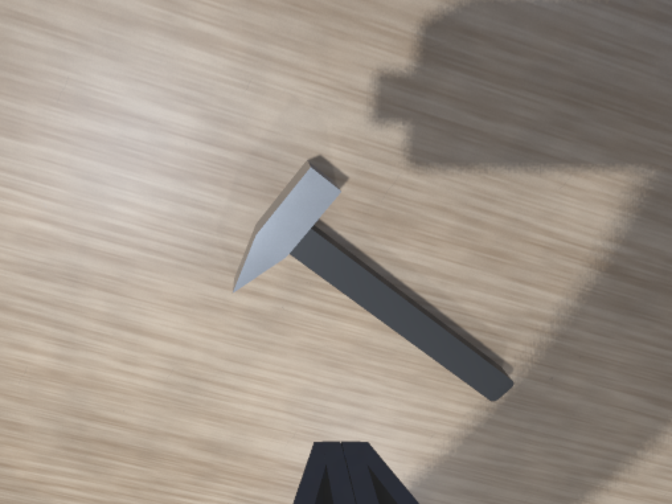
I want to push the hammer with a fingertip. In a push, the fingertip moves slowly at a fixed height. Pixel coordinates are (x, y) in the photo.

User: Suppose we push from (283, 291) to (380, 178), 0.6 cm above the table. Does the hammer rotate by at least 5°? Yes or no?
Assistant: Yes
